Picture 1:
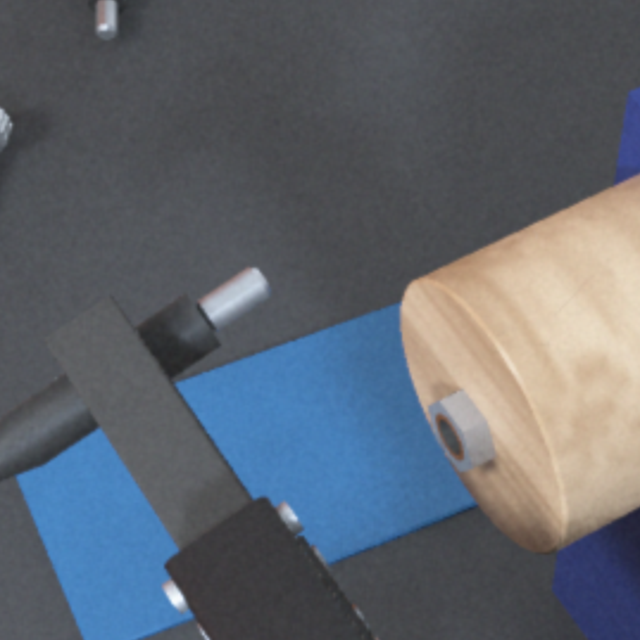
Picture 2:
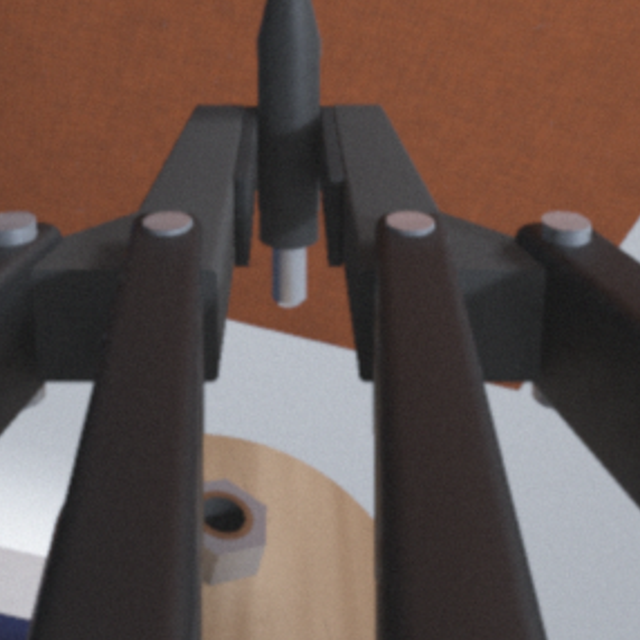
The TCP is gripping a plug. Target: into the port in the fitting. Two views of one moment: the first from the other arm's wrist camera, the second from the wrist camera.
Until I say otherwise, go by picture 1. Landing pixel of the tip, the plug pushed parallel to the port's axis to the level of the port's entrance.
[326, 249]

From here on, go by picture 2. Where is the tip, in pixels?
[288, 300]

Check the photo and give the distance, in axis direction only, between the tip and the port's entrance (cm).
1.10

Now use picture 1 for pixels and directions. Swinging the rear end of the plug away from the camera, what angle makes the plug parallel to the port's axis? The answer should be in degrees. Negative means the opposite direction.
-12

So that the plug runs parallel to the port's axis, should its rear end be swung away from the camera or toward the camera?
toward

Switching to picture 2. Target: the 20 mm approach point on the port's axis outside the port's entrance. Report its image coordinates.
[263, 369]

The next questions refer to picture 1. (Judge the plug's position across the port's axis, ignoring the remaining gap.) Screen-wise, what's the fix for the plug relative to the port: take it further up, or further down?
Take it further down on the screen.

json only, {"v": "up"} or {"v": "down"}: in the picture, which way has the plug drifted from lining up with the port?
{"v": "up"}

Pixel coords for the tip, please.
[263, 278]

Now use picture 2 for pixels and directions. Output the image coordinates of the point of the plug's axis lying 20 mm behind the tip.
[288, 182]

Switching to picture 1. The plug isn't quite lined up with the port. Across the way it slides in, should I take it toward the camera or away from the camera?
toward

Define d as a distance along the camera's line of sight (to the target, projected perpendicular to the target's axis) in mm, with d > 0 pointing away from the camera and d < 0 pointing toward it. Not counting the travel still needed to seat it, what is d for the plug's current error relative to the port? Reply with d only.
14.1

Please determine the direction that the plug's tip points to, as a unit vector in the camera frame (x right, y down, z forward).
[0.82, -0.56, 0.11]

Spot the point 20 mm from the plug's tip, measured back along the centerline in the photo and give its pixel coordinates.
[153, 352]

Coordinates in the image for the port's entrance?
[449, 437]

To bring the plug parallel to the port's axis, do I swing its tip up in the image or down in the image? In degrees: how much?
8° down

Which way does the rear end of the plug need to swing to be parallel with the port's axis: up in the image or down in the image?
up

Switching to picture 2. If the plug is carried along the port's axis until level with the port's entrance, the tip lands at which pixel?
[271, 361]

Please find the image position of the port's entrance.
[222, 514]
